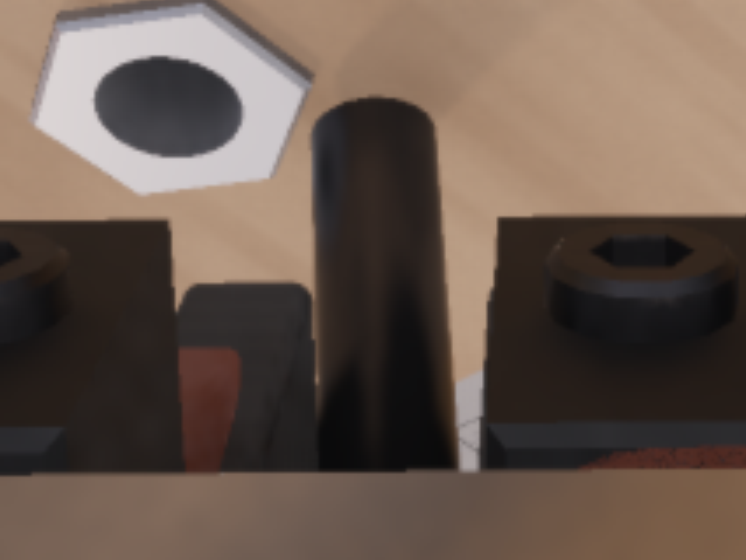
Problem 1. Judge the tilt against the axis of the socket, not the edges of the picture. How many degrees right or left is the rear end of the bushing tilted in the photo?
6° right.

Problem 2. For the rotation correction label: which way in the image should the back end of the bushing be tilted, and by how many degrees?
Left, 6°

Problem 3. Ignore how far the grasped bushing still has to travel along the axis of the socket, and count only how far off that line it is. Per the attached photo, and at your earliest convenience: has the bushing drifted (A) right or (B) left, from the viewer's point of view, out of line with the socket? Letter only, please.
A

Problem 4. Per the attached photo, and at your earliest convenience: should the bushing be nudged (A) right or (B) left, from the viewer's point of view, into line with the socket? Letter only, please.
B

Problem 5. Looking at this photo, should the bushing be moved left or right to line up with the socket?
It should be moved left.

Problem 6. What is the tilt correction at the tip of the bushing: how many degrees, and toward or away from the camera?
4° away from the camera

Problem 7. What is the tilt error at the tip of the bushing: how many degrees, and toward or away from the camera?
4° toward the camera

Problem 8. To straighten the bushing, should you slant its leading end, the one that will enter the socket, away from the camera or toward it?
away
